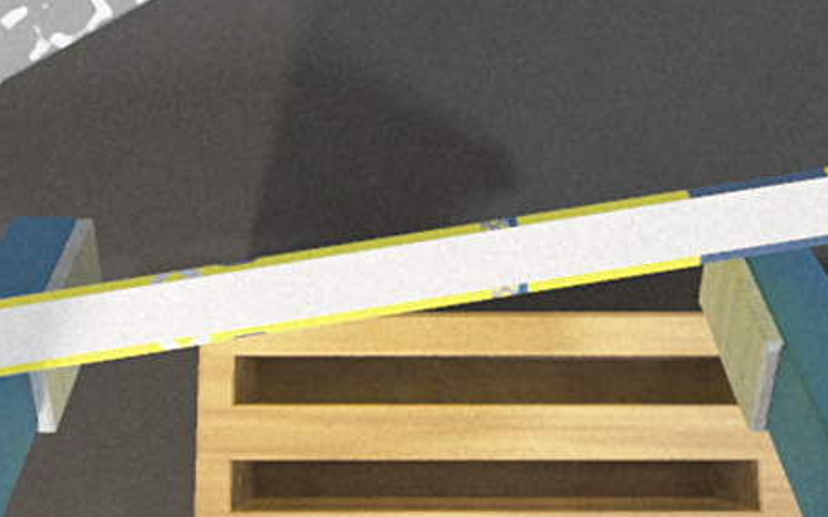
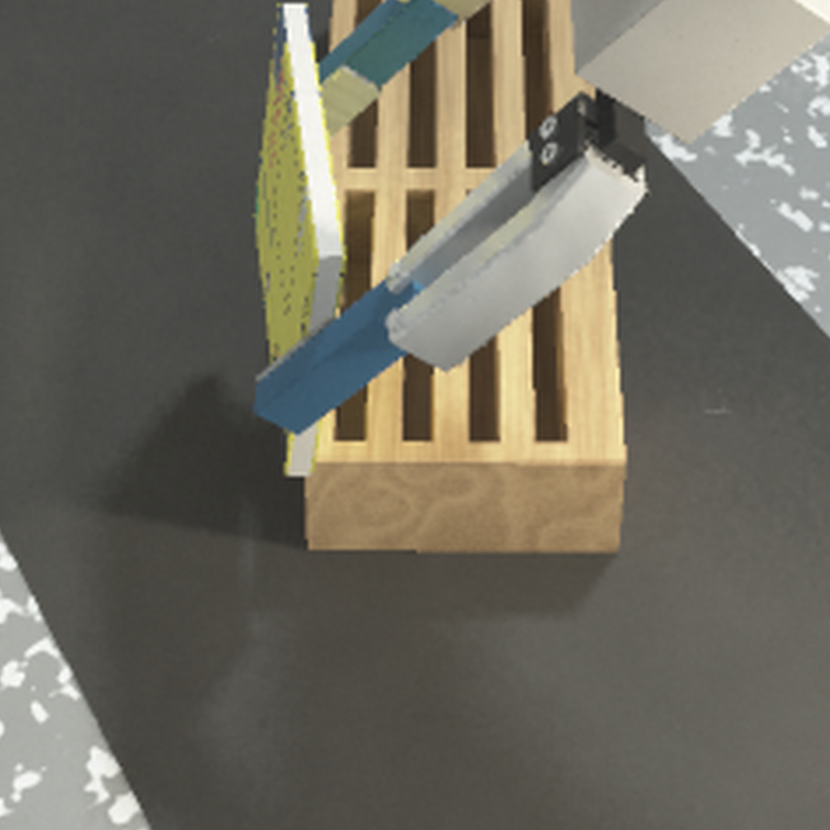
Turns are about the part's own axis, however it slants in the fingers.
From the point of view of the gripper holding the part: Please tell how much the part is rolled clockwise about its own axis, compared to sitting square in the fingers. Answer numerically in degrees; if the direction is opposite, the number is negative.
-9.0
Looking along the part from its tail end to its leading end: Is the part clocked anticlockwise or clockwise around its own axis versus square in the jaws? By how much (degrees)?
Anticlockwise, 9.0 degrees
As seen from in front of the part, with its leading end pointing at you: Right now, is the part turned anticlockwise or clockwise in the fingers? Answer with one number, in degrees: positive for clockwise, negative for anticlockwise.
9.0
